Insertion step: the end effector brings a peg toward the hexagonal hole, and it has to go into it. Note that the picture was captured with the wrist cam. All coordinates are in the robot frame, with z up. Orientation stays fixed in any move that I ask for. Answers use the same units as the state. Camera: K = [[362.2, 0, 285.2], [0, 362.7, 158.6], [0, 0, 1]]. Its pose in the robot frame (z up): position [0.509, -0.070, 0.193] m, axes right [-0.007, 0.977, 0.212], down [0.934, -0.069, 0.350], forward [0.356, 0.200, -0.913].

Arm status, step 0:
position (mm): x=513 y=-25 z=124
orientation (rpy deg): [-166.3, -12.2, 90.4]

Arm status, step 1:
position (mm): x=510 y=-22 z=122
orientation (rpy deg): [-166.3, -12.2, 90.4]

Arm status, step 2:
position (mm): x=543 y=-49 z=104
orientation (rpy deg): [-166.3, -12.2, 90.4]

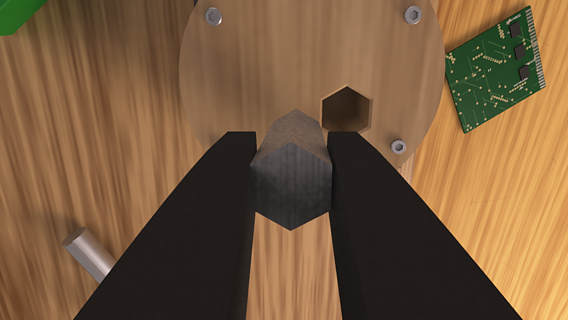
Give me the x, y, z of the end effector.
x=543 y=-49 z=104
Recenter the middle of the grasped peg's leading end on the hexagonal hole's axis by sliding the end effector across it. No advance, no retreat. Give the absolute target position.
x=536 y=-29 z=108
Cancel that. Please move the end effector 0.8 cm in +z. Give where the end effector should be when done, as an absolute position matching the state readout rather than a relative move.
x=543 y=-49 z=112
